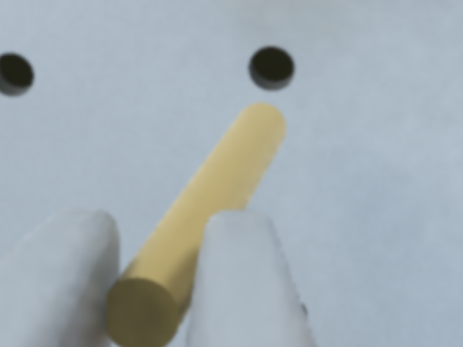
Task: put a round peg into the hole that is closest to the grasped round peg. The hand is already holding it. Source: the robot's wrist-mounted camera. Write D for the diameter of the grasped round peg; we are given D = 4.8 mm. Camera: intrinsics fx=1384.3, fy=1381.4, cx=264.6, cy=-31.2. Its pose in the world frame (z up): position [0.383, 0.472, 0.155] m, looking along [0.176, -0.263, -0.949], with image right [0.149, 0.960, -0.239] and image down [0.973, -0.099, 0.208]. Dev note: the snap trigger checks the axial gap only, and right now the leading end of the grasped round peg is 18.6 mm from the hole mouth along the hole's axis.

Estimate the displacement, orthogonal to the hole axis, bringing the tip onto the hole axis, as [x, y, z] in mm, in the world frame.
[-0.5, -0.8, 0.1]
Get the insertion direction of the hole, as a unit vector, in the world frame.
[-0.01, -0.14, -0.99]
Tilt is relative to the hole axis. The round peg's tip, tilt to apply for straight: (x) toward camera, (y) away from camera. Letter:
x
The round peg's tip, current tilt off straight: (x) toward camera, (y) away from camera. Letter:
y
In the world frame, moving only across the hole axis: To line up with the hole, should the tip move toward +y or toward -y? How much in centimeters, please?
0.1 cm -y
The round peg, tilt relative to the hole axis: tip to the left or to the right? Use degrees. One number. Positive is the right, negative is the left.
4
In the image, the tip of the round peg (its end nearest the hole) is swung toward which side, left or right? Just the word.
right
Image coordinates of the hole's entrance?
[271, 68]
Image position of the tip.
[261, 127]
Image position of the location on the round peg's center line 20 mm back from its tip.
[223, 186]
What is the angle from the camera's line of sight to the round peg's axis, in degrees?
16
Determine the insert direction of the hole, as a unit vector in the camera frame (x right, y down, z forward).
[0.10, -0.21, 0.97]
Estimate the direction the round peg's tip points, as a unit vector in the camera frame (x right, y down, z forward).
[0.15, -0.12, 0.98]
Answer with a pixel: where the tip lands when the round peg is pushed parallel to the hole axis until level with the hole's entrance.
[279, 72]
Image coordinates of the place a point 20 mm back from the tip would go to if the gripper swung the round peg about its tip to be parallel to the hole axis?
[235, 207]
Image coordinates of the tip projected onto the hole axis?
[252, 123]
